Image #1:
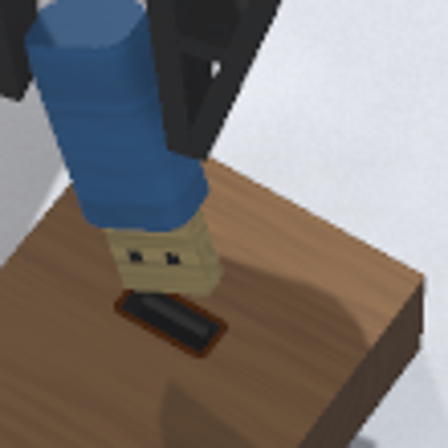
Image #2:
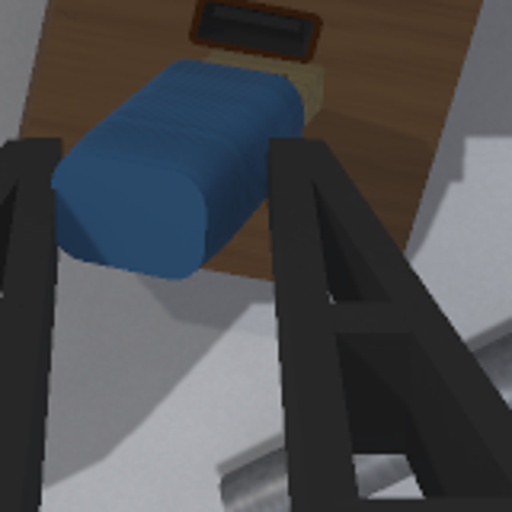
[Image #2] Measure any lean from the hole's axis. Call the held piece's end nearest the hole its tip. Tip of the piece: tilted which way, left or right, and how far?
19° to the right
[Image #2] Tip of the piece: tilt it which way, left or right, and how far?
19° to the left
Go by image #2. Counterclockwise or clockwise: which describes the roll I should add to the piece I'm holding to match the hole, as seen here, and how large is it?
Clockwise, 12°.
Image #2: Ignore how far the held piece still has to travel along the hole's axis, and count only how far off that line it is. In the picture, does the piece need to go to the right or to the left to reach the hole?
It needs to go to the left.
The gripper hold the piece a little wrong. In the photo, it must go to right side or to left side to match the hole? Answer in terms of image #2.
Left side
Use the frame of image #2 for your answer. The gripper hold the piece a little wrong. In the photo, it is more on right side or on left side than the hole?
Right side
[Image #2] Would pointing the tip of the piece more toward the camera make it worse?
No
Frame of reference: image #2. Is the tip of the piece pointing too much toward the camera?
No
